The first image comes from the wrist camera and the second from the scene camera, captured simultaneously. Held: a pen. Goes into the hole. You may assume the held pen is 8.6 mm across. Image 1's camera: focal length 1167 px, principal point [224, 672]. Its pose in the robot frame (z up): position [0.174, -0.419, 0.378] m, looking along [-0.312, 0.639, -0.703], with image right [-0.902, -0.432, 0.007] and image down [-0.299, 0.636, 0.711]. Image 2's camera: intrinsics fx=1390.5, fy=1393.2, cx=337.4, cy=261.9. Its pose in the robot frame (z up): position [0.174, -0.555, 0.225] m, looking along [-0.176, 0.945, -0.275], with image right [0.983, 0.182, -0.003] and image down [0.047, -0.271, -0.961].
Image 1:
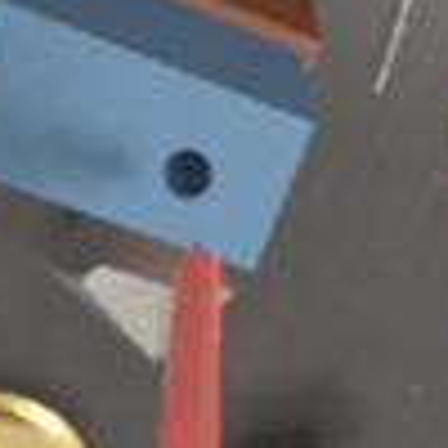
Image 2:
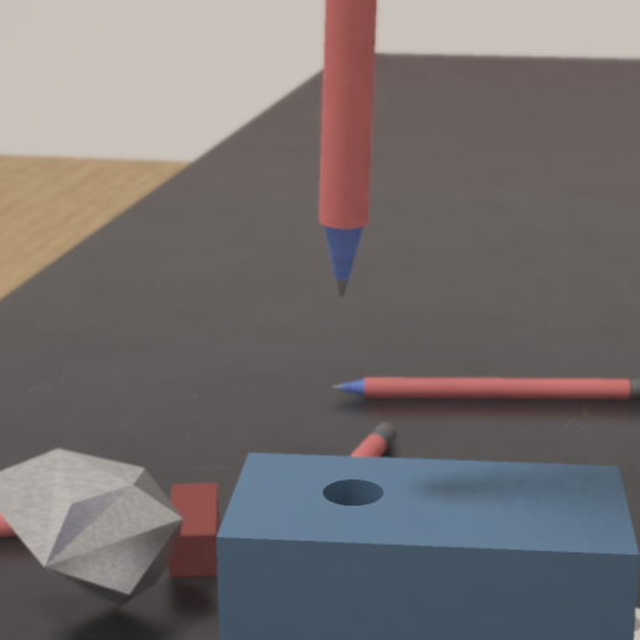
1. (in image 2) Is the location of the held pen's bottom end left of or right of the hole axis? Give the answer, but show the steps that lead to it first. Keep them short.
Leading end at [341, 296], hole at [353, 492]
Gap along the axis ≈ 39.7 mm
Pushed straight in, it lands at [341, 499]
Its miss has a component of 11.5 px left
Scale that way ≈ 5.33 px/mm
Offset = 11.5 / 5.33 = 2.2 mm
So: Left
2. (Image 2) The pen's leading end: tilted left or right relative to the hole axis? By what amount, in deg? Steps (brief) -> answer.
Leading end at [341, 296]
30 mm back along its center line: [346, 133]
If it were straight, that would be at [340, 130]
The difference has a component of 6.0 px right
At about 5.81 px/mm, that's 6.0 / 5.81 = 1.0 mm
Its rear end leans asin(1.0 / 30) = 2° that way, so its leading end points left
So: Left, 2°
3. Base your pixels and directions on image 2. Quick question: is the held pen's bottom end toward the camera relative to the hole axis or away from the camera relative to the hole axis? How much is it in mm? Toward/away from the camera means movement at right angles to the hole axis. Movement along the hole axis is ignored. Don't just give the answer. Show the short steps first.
Image 2: leading end at [341, 296], hole at [353, 492]
Image 1: leading end at [199, 243], hole at [187, 174]
Let g be the gap along the axis, d the offset away from image 2's camera, and s the offset to the right in image 2
s ≈ -2.2 mm
In image 2 it looks 34.6 mm out along the axis: 0.9 g + 0.43 d = 34.6
In image 1 it looks 12.7 mm out along the axis: 0.38 g + 0.9 d - 0.2 s = 12.7
Solving: g = 40.0 mm, d = -3.3 mm
So: Toward, 3.3 mm
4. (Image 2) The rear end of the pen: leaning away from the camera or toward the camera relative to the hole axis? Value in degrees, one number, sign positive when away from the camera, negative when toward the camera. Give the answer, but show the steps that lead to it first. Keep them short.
If it were straight, the pen would be seen about 73° from end-on
It's seen about 68° from end-on
Its rear end leans 73 - 68 = 5° toward the camera, so its leading end points away from the camera
So: -5
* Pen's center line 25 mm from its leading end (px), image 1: [196, 293]
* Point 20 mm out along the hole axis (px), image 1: [186, 212]
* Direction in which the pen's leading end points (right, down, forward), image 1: [0.01, -0.65, 0.76]
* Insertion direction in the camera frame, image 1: [-0.01, -0.71, 0.70]
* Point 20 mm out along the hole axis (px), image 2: [353, 393]
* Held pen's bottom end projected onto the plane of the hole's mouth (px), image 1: [200, 163]
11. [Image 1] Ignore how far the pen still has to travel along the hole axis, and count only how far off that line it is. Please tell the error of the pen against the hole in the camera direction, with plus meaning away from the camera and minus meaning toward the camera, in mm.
-2.6 mm
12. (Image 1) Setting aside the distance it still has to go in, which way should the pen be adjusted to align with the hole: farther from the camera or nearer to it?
Farther
